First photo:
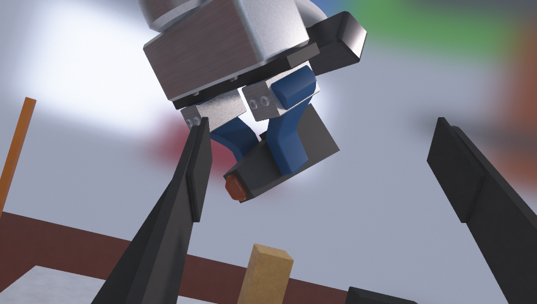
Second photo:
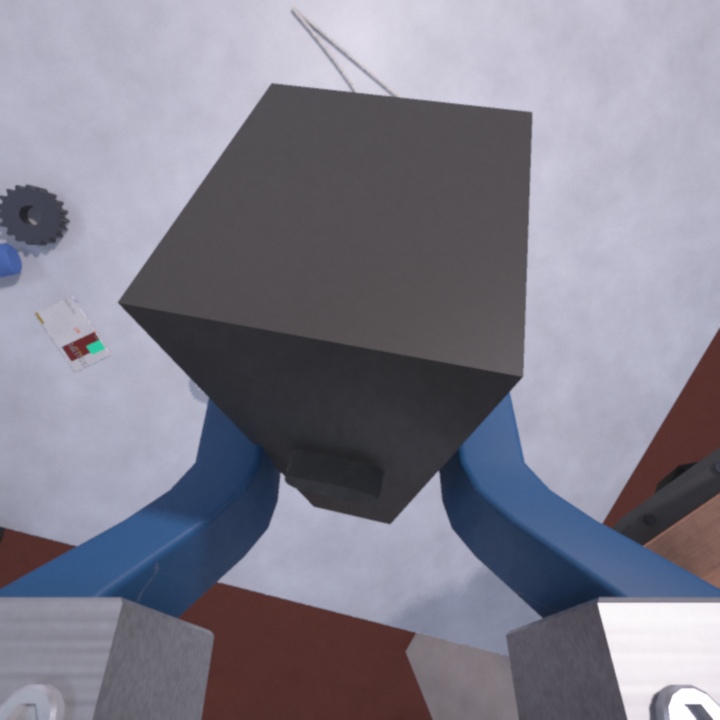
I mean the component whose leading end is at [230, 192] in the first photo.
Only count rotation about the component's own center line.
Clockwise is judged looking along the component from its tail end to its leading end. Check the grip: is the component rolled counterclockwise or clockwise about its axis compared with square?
clockwise
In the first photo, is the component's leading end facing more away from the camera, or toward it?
toward
